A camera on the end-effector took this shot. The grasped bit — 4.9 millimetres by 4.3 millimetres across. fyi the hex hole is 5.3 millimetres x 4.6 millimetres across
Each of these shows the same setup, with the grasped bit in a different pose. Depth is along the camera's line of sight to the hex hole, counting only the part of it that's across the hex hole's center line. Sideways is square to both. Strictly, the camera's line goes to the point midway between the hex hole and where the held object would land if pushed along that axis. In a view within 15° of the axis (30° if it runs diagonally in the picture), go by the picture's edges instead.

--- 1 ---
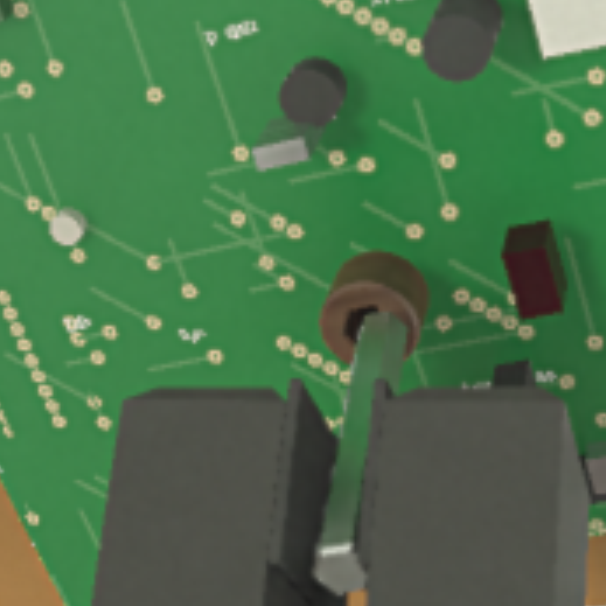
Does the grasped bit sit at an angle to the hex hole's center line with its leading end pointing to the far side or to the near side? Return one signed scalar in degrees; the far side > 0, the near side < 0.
3
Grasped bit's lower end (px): x=383, y=331
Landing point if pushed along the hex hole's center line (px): x=383, y=329

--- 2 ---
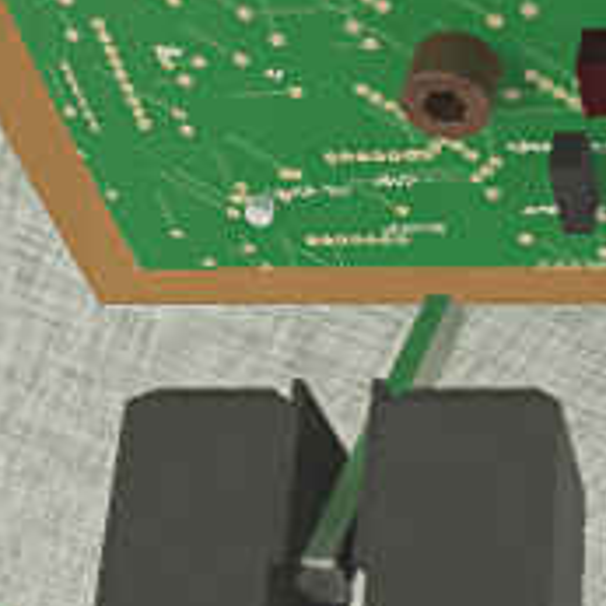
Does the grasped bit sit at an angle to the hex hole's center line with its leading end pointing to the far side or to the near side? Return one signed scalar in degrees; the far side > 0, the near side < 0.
17
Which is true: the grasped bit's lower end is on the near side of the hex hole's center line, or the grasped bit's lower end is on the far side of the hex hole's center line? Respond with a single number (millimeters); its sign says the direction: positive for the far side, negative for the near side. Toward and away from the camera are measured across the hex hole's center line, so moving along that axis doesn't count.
1
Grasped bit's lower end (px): x=443, y=312
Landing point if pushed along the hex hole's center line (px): x=490, y=125
